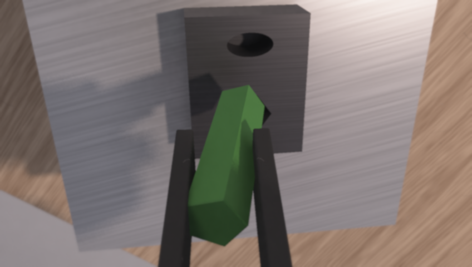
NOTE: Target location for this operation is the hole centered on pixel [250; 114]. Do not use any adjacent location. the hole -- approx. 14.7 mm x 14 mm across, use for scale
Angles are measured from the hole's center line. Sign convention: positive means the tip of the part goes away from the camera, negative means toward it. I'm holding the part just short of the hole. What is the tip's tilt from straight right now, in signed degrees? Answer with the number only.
-2
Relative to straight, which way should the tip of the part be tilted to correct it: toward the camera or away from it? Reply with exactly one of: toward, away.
away
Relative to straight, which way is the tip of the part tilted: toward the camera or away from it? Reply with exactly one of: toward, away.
toward
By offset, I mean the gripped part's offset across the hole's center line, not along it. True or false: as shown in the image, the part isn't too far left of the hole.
False
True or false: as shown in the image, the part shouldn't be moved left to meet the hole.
True
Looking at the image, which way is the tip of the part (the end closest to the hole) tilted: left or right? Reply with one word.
right
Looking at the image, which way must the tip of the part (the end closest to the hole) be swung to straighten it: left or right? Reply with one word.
left
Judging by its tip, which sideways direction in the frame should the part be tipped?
Left
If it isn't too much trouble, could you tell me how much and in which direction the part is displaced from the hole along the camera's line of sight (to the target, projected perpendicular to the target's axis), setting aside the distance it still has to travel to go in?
13 mm toward the camera
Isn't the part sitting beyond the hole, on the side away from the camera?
No
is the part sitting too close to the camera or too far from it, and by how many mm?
too close to the camera, 13 mm
